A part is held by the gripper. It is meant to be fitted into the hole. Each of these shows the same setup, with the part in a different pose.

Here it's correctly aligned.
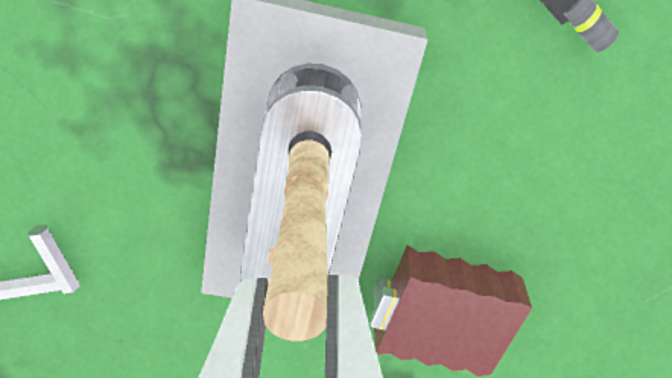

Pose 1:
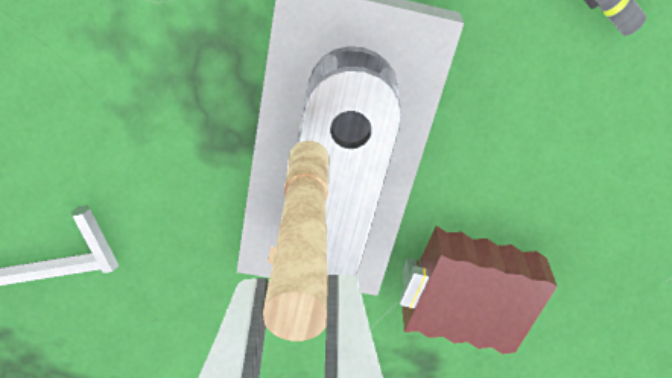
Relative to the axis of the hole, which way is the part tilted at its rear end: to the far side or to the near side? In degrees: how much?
0°
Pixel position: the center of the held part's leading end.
(309,157)
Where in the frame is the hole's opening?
(351,130)

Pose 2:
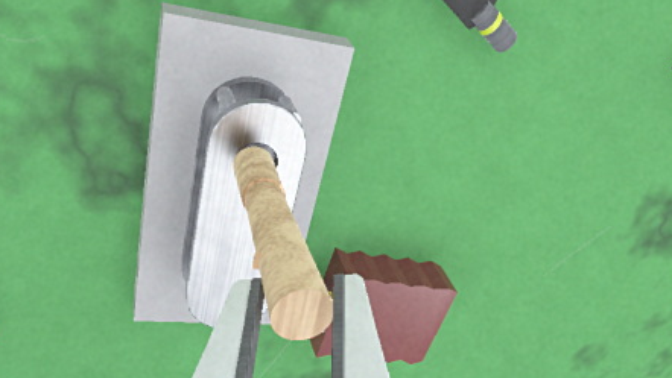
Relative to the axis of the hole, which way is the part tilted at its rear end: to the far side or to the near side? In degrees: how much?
0°
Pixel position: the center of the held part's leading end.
(252,164)
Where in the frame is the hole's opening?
(256,162)
